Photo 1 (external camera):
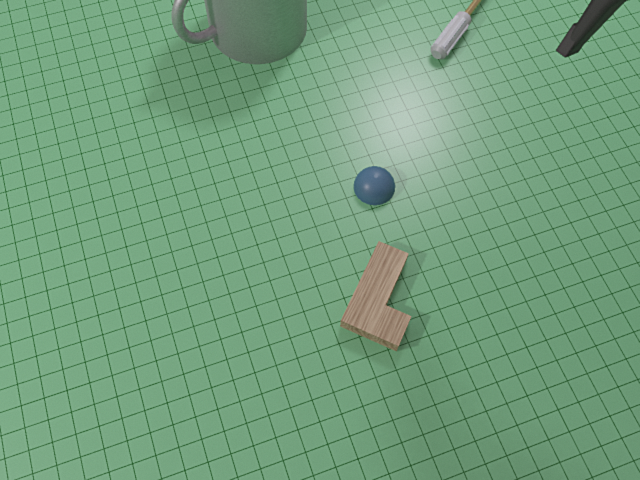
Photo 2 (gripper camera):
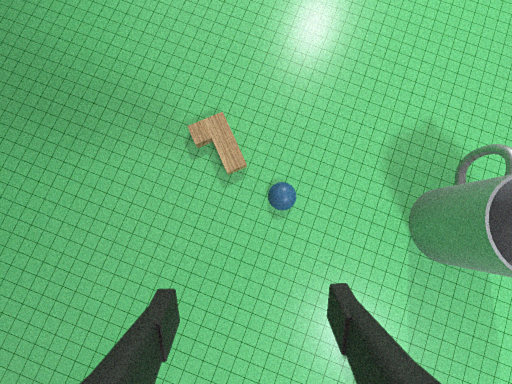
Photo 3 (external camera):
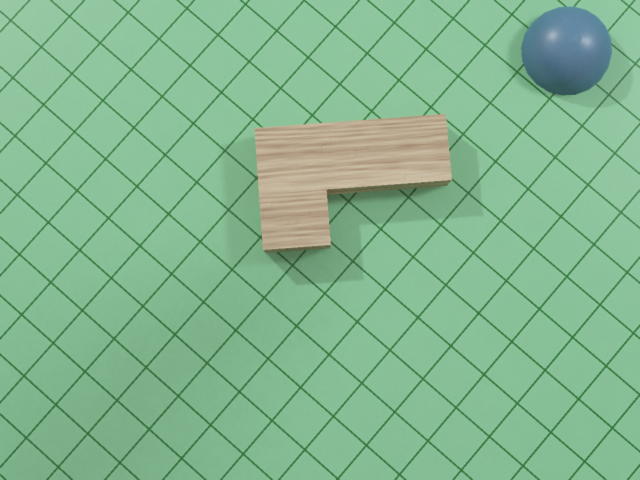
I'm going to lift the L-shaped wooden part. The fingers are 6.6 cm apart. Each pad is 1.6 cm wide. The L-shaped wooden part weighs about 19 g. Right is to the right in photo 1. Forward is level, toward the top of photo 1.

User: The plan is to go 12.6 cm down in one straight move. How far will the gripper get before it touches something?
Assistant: All the way
